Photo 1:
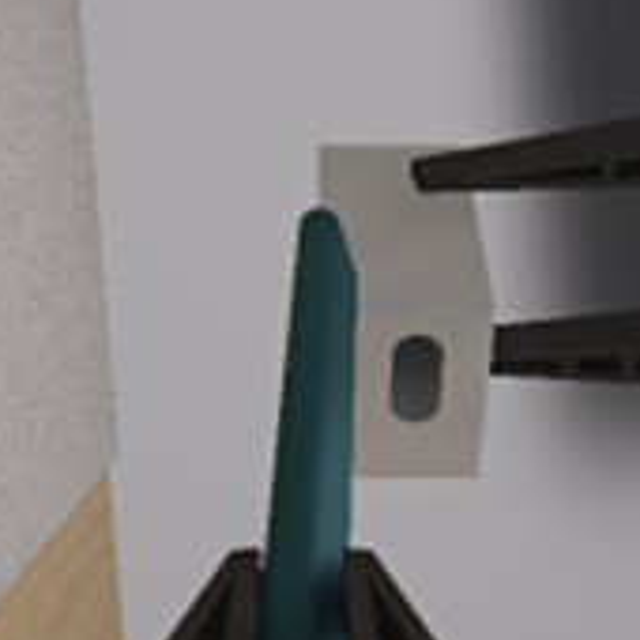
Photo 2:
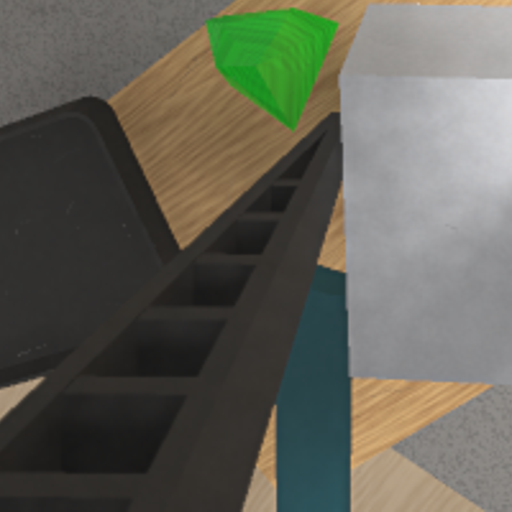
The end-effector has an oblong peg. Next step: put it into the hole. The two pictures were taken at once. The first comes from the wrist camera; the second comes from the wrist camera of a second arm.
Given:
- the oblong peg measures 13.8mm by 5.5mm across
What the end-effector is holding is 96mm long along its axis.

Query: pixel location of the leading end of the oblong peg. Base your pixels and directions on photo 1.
(328, 252)
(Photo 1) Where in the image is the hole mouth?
(416, 379)
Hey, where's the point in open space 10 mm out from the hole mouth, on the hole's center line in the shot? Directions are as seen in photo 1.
(421, 427)
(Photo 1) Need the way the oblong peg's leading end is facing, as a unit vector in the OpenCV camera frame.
[0.03, -0.43, 0.90]
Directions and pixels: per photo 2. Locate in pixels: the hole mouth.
(441, 332)
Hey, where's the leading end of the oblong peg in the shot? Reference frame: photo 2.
(314, 276)
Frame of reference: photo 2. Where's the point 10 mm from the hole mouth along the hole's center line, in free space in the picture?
(442, 390)
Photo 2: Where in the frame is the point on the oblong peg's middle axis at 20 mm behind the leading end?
(313, 377)
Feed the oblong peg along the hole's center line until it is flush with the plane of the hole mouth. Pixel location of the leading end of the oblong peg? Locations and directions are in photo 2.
(313, 270)
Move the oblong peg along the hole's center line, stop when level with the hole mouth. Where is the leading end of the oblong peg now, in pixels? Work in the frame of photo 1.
(328, 248)
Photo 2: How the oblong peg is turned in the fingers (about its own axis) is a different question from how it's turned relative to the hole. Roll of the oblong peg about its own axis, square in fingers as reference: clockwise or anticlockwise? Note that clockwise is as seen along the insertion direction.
Anticlockwise
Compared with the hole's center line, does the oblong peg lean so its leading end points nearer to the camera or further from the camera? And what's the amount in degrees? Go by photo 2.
3° nearer
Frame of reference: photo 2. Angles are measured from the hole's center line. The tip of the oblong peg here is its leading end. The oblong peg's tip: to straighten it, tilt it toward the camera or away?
Away, by 3°.
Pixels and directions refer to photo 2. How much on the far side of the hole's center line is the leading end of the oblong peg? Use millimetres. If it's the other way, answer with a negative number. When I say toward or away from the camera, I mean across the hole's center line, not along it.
16
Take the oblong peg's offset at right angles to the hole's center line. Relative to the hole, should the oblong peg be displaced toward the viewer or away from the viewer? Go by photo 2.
Toward the viewer
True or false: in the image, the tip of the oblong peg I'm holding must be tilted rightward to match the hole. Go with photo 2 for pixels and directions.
False
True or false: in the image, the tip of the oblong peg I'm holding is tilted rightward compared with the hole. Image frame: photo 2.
True
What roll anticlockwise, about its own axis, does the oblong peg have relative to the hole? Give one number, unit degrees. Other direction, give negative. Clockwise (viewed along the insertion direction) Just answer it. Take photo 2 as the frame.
17
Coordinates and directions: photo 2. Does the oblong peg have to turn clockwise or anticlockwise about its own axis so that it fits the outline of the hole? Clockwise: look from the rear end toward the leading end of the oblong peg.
Clockwise
